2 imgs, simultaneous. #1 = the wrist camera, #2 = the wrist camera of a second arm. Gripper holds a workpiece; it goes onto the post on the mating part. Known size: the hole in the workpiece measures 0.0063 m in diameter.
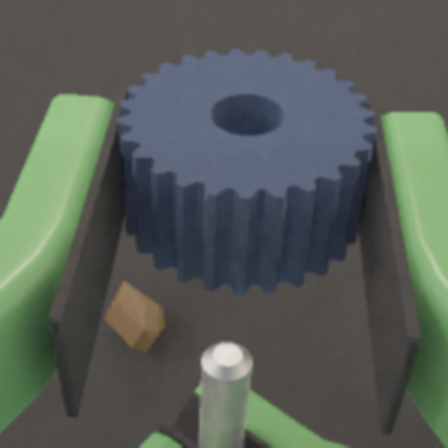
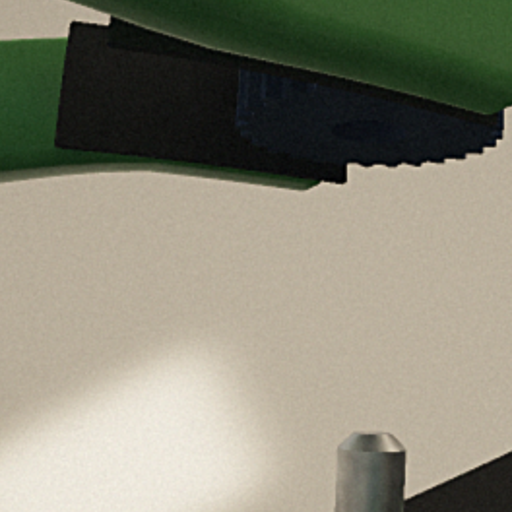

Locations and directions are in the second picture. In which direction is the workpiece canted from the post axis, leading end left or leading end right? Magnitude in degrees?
0°
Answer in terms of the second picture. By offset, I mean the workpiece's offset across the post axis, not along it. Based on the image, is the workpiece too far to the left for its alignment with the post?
Yes
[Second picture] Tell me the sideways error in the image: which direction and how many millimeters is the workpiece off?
Left, 1 mm
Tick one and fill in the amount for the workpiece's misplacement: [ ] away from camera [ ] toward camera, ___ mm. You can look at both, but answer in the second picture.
Toward camera, 1 mm
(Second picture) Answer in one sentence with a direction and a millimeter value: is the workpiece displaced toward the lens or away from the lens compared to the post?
It is displaced 1 mm toward the lens.
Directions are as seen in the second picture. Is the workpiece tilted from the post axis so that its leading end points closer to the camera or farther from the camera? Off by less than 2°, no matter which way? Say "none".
none
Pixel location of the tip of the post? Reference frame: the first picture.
[227, 354]
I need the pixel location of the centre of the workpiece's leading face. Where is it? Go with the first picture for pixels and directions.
[242, 208]
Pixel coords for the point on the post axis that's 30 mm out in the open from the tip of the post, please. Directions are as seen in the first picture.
[241, 152]
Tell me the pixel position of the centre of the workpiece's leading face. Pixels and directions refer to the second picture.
[369, 132]
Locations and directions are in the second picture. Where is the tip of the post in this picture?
[372, 433]
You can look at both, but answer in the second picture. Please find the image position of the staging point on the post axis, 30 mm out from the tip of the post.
[384, 77]
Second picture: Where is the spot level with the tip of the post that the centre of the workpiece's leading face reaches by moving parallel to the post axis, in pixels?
[358, 433]
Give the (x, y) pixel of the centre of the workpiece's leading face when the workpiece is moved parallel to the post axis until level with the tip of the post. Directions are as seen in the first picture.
[230, 365]
